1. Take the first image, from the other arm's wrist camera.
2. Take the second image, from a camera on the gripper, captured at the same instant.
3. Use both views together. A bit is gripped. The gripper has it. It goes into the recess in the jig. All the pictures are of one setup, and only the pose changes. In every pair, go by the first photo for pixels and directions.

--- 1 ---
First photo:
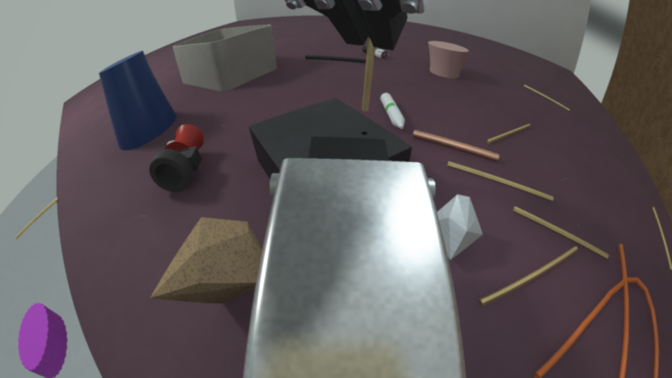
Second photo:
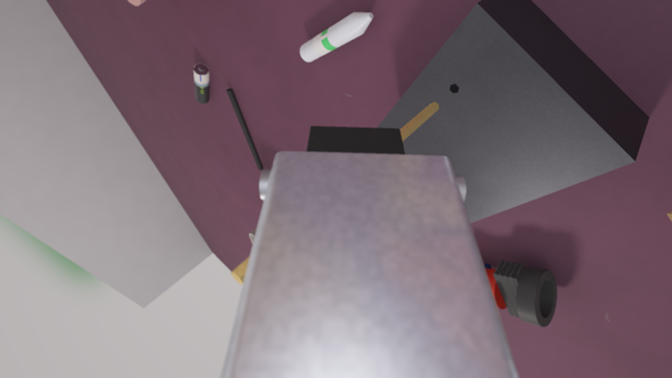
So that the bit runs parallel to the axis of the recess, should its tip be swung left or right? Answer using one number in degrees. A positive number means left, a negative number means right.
-3
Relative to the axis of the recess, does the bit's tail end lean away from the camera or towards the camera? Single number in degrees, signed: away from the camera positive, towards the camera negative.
-4
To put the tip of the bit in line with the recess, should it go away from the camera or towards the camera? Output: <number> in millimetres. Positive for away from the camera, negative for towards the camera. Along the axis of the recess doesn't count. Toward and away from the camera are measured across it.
0.0
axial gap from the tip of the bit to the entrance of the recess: 14.6 mm

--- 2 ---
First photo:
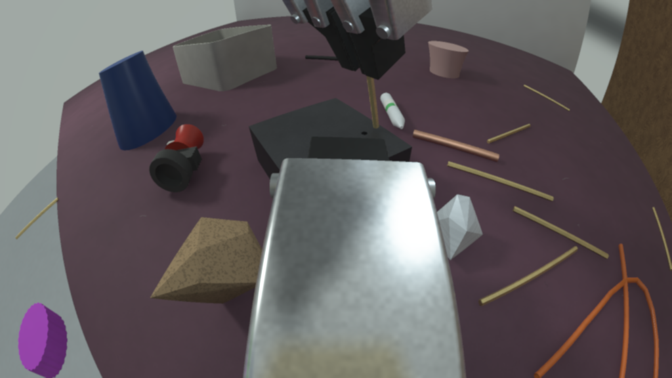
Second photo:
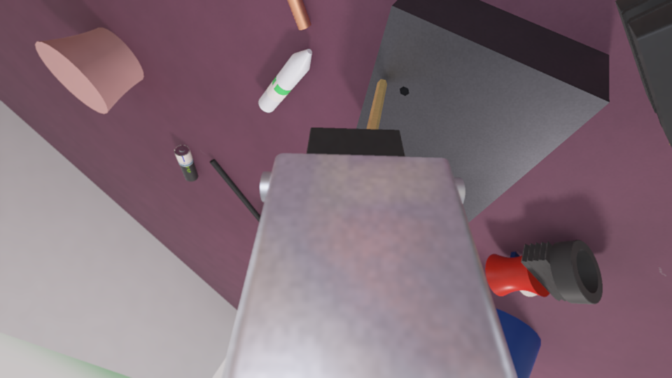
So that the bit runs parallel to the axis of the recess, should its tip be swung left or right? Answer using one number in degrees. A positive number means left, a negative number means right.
+7
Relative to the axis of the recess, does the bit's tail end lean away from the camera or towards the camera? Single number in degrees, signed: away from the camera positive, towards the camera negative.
-15
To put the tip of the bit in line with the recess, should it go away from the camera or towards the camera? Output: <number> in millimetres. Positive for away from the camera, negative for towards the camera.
-5.1
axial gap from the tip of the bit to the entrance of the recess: 1.8 mm

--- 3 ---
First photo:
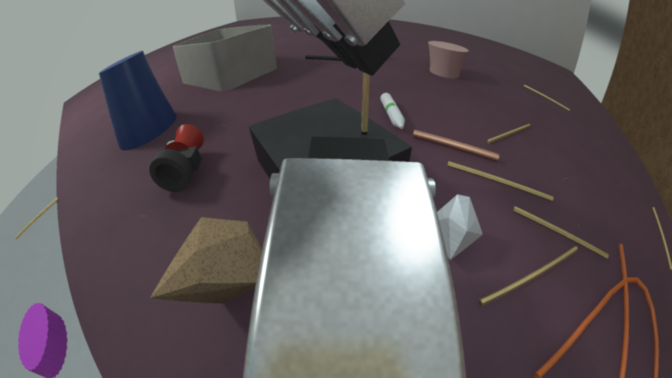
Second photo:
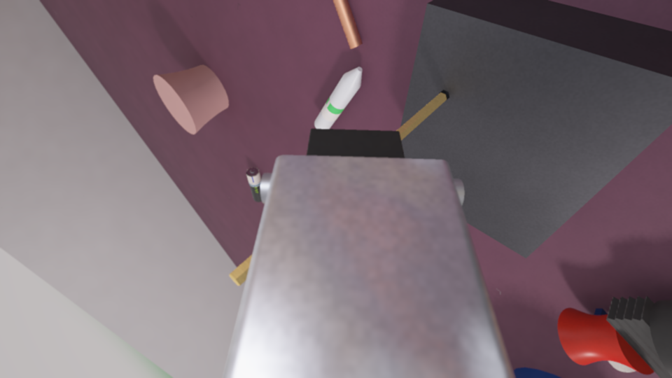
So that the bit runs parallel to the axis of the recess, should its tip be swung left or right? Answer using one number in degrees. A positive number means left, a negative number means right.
0
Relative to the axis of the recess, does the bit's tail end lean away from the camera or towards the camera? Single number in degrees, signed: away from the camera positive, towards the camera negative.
0
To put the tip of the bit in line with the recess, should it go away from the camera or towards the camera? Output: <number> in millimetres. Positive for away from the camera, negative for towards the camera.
0.0
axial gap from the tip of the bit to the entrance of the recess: 1.6 mm

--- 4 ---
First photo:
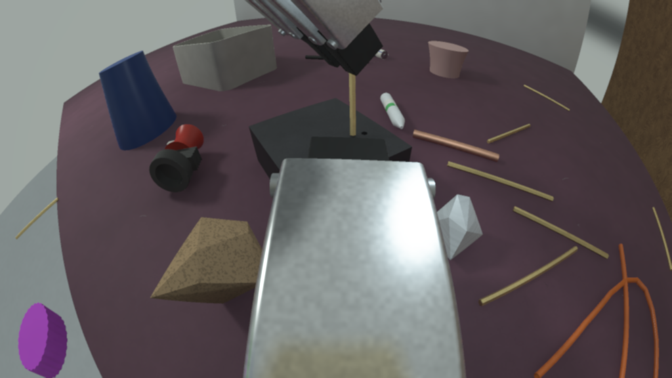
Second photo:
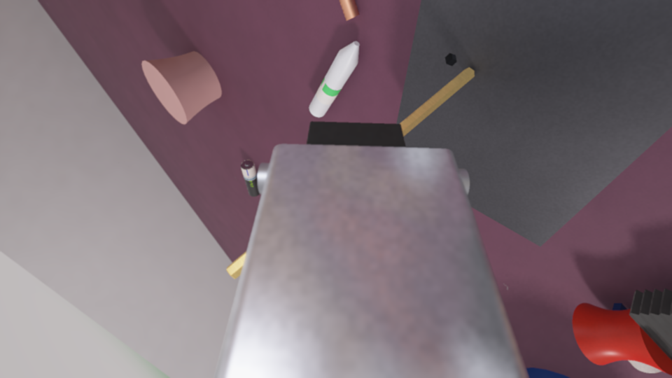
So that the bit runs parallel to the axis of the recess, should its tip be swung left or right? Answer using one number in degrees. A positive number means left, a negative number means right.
+2
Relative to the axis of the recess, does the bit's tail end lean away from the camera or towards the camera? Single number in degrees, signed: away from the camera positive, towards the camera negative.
+16
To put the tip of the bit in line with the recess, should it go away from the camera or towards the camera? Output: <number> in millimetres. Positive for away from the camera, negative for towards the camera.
+3.2
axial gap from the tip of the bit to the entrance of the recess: 0.6 mm

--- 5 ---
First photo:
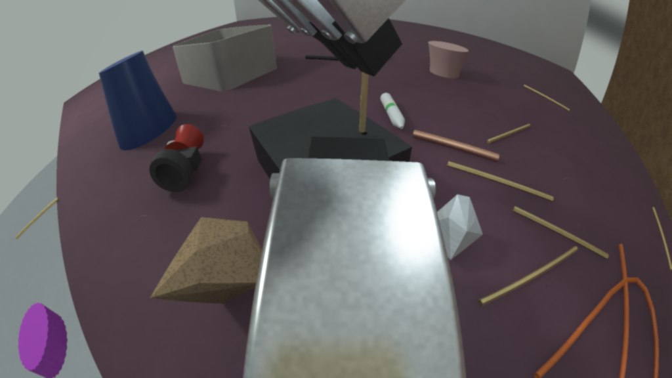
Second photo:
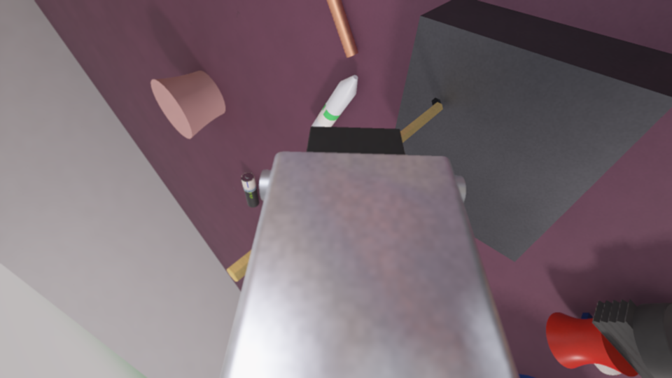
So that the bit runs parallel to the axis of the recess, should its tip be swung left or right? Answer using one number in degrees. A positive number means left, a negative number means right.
-1
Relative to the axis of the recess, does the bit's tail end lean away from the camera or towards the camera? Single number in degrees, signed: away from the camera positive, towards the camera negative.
-2
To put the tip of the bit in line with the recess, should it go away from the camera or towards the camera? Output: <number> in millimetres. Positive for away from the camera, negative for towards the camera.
+1.5
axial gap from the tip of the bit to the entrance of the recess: 2.3 mm

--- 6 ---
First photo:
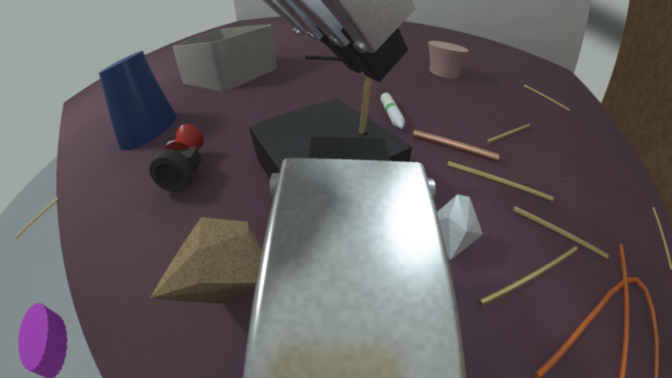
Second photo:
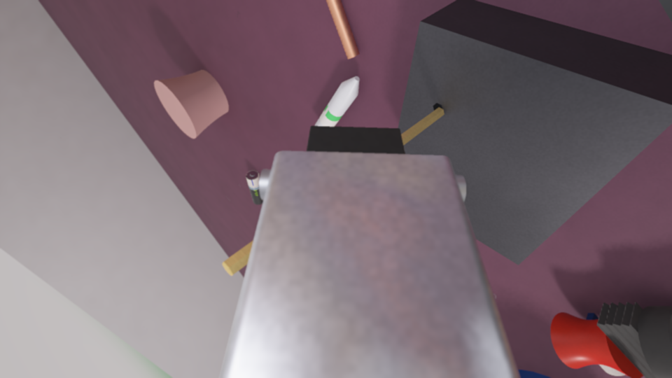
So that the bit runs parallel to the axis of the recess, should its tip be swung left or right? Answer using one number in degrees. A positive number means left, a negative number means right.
-5
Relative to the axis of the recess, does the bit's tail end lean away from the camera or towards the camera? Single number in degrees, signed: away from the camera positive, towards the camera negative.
-4
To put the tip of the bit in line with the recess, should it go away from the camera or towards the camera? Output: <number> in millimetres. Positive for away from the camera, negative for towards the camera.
+0.3
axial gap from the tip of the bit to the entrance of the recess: 0.6 mm
